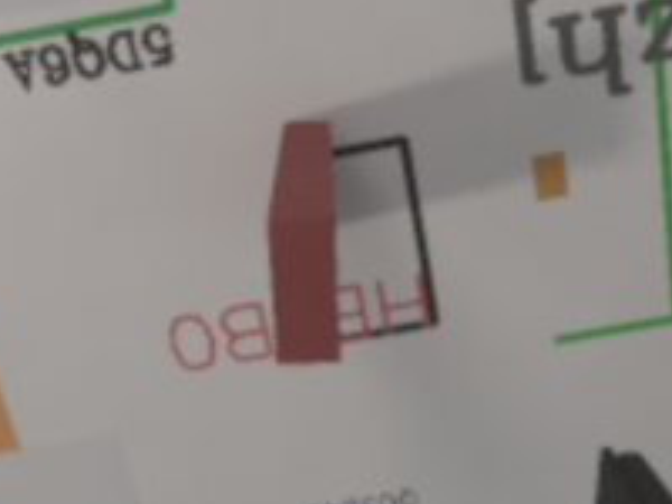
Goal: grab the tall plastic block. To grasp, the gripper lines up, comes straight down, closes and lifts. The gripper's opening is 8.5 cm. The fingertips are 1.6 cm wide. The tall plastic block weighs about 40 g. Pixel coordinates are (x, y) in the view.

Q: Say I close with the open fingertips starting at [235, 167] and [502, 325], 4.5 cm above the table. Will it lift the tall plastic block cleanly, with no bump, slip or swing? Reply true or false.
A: true
